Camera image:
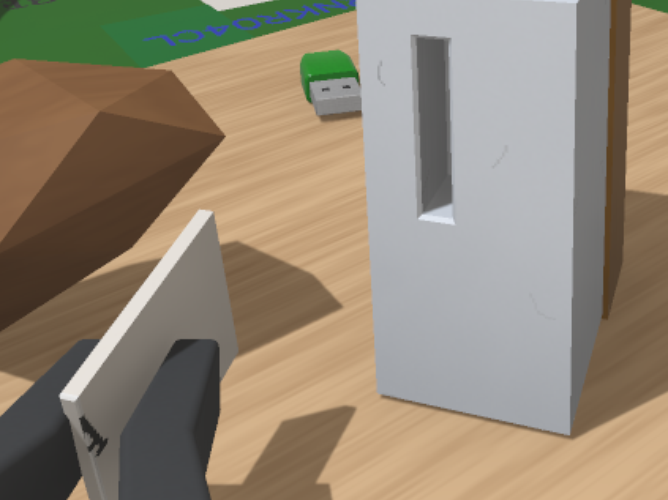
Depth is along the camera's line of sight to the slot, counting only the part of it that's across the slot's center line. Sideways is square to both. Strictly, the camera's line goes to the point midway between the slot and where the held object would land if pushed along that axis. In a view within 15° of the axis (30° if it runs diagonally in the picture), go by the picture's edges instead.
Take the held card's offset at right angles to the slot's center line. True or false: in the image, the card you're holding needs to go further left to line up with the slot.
False
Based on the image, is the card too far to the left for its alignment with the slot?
Yes
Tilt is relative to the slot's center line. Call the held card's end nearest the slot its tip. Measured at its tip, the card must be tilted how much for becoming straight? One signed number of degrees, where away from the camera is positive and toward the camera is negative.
+4°
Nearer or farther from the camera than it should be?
farther
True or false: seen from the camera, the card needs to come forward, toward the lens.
True
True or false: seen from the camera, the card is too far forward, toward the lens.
False
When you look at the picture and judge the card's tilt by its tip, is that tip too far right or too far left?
The tip is too far left.
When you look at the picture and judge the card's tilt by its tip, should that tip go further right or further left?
The tip should go further right.
